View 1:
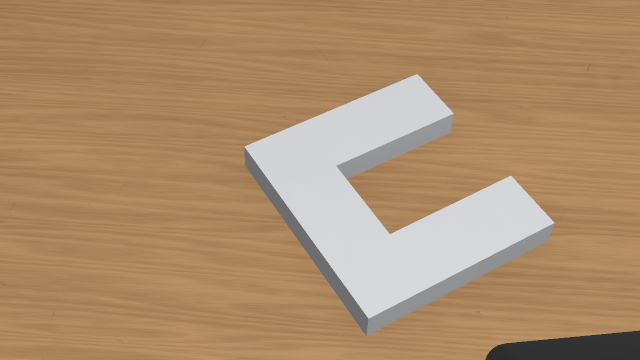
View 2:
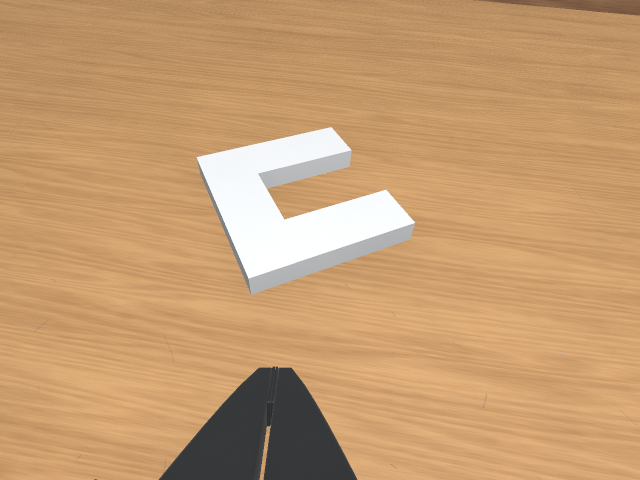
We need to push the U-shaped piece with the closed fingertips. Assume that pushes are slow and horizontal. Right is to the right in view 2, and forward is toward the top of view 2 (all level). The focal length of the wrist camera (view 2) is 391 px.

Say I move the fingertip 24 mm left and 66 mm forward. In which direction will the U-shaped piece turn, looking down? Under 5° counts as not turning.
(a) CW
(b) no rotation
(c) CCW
a
